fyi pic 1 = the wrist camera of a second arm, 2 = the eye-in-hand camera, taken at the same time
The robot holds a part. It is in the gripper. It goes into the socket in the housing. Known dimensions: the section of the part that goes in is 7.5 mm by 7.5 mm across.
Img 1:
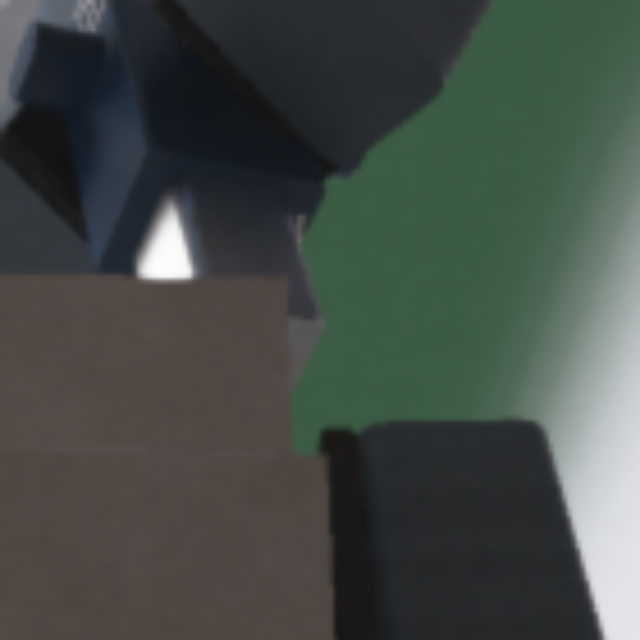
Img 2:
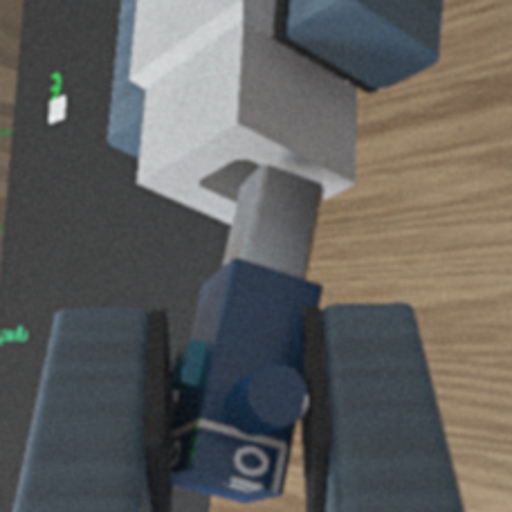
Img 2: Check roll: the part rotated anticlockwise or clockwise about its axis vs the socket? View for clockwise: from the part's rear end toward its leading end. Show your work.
Across its leading end, its midline runs from (250, 174) to (314, 196)
Matched to the socket, that would run from (256, 170) to (307, 199)
So it's rolled about 20° anticlockwise
Final answer: anticlockwise
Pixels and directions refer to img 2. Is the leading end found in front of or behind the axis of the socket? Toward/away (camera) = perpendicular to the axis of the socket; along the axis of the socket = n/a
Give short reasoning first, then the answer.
Img 2: leading end at (282, 185), socket at (245, 183)
Img 1: leading end at (243, 360), socket at (120, 393)
Let g be the gap along the axis, d the offset away from img 2's camera, and s the offset to the right in img 2
s ≈ 4.0 mm
In img 2 it looks -0.1 mm out along the axis: 0.87 g + 0.49 d - 0.01 s = -0.1
In img 1 it looks 6.8 mm across the axis (right is positive): -0.79 d + 0.62 s = 6.8
Solving: g = 3.0 mm, d = -5.5 mm
Final answer: in front
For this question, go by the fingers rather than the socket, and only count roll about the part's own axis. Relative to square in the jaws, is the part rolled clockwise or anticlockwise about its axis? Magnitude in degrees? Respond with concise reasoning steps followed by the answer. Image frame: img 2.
Across its leading end, its midline runs from (250, 174) to (314, 196)
Square in the fingers, that would run from (248, 178) to (317, 191)
So it's rolled about 20° clockwise
Final answer: clockwise, 20 degrees
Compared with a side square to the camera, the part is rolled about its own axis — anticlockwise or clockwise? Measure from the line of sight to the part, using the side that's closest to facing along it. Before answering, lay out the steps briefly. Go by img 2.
Across its leading end, its midline runs from (250, 174) to (314, 196)
Square to the camera, that would run from (248, 178) to (317, 192)
So it's rolled about 17° clockwise
Final answer: clockwise
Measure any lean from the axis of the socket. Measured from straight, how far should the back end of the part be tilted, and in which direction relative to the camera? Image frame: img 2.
5°, toward the camera
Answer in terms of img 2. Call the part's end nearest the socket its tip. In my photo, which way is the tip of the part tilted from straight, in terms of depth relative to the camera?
Toward the camera
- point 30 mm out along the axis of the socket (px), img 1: (133, 53)
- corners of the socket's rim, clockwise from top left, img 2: (192, 183), (241, 155), (298, 184), (249, 209)
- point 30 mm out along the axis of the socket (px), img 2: (231, 441)
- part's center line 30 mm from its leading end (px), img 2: (224, 458)
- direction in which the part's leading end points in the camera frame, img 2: [0.20, -0.94, 0.28]
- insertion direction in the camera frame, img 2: [0.05, -0.93, 0.37]
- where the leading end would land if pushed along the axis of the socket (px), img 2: (283, 160)
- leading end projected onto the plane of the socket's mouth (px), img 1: (244, 400)
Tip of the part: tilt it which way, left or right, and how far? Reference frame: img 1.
9° to the left
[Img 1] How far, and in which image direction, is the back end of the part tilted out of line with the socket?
9° to the left
